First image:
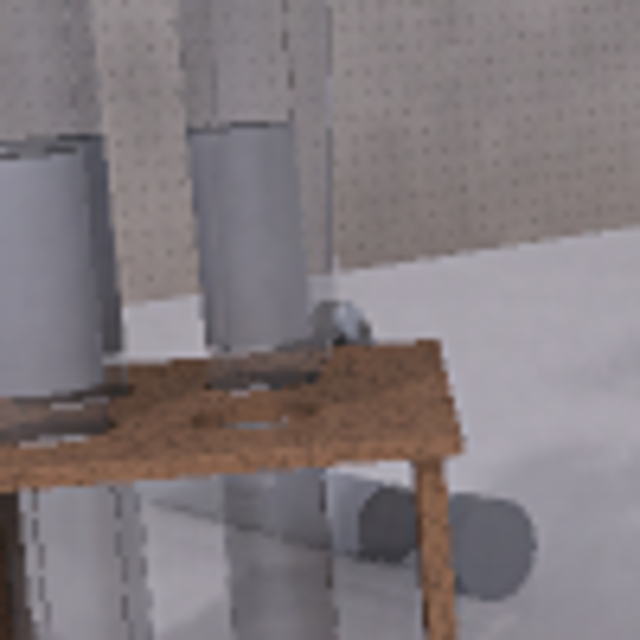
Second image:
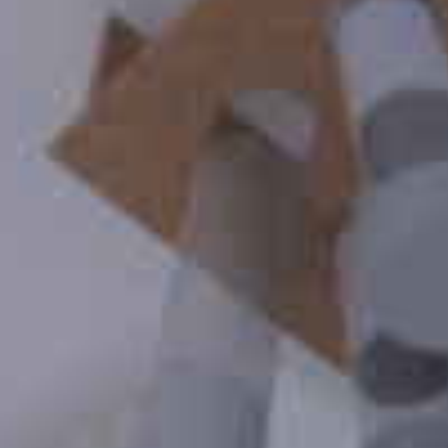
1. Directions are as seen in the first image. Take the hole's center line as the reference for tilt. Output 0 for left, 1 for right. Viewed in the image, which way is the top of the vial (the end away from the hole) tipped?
1
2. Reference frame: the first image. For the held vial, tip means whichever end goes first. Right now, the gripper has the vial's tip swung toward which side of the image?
Left
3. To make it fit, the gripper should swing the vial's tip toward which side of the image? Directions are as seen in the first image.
Right
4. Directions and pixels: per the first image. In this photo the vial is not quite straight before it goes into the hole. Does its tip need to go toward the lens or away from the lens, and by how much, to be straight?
Toward the lens, 5°
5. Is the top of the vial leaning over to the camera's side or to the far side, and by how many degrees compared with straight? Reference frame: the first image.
To the camera's side, 5 degrees.
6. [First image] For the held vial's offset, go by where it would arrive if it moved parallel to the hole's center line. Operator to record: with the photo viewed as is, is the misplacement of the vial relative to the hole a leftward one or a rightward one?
Rightward
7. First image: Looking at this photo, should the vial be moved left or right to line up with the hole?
It should be moved left.
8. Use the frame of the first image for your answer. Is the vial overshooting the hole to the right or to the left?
right
